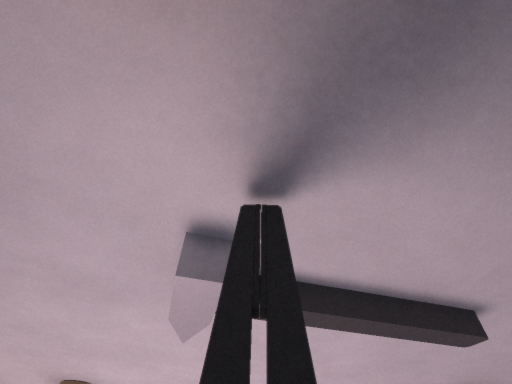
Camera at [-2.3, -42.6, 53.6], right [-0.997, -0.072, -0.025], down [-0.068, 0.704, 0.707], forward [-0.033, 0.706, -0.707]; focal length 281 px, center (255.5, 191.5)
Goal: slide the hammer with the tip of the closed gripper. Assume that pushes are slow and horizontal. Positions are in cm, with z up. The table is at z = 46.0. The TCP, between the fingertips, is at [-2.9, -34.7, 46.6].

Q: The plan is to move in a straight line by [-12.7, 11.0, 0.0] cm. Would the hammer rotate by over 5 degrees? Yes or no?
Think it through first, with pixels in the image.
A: The push goes from [261, 210] to [436, 331].
In the image, it goes mostly right.
The center of mass is at [216, 293]. Projected to the push's height, it's at [217, 285].
The push's line passes above the center of mass.
Pushing right, above the center of mass, turns it clockwise.
Answer: Yes
